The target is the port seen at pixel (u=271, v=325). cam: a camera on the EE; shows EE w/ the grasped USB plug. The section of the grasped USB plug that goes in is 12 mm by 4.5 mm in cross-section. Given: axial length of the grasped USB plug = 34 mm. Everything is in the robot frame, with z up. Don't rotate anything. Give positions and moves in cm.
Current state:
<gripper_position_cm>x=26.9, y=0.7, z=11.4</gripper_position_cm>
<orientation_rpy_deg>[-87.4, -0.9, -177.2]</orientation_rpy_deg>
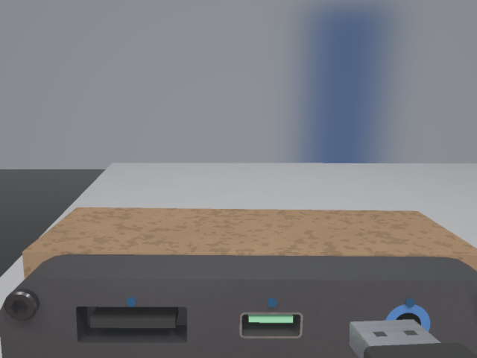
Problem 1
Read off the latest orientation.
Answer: [-87.4, -0.9, -177.2]
